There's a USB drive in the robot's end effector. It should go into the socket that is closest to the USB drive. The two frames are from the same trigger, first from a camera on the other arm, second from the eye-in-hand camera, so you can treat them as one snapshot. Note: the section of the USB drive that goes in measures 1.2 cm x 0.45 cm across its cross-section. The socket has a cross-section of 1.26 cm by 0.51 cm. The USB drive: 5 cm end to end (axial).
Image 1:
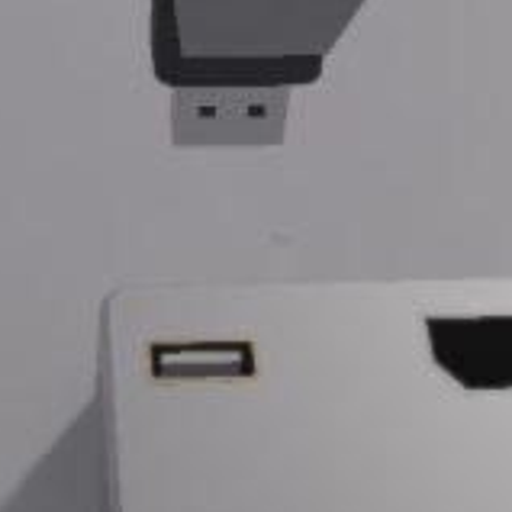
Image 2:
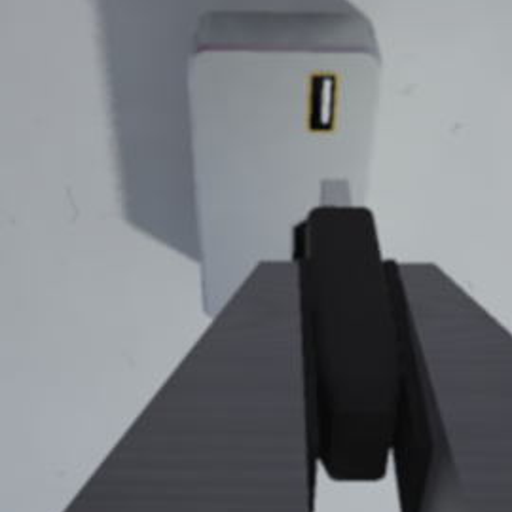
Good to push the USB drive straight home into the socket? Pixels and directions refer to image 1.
Yes. It's lined up and straight, so guide it straight in.

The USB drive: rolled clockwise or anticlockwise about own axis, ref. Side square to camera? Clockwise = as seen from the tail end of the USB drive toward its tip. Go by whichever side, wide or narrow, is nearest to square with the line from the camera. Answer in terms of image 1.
anticlockwise

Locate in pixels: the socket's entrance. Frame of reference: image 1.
[202, 359]

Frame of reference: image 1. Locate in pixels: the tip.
[225, 132]

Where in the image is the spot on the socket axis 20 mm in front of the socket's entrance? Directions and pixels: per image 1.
[213, 256]

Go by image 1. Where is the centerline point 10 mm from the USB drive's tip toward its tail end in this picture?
[232, 67]

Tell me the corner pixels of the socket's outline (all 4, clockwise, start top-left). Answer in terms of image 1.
[149, 343], [251, 340], [256, 376], [152, 379]

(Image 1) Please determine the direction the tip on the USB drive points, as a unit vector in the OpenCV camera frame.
[-0.04, 0.78, 0.63]

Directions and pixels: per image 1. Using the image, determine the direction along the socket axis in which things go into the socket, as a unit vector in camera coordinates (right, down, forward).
[-0.04, 0.77, 0.64]

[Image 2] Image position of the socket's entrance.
[322, 103]

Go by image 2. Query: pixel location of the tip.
[332, 209]

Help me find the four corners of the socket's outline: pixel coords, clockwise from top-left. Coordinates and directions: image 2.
[311, 74], [336, 75], [332, 130], [308, 130]

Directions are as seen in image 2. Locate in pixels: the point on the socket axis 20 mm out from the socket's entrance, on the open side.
[326, 148]

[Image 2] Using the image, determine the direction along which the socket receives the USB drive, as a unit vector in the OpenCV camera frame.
[0.00, -0.61, 0.79]

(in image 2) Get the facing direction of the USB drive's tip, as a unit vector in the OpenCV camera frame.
[-0.01, -0.61, 0.79]

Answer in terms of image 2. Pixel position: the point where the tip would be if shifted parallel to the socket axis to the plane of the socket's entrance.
[322, 102]

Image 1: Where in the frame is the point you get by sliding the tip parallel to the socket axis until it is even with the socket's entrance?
[201, 359]
